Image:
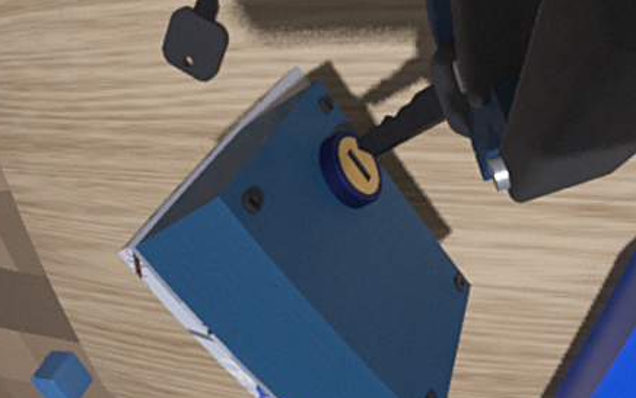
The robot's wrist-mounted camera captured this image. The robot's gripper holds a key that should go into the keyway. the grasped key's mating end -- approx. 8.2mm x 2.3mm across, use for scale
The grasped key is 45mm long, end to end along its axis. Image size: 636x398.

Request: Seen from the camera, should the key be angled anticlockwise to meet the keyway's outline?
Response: Yes
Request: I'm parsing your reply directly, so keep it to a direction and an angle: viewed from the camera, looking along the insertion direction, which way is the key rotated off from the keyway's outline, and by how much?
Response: clockwise 43°
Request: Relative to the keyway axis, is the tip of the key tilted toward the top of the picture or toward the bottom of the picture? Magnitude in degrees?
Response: 1 deg down
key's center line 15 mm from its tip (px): (412, 116)
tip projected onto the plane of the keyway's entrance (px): (348, 151)
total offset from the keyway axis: 4.2 mm
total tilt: 1 deg
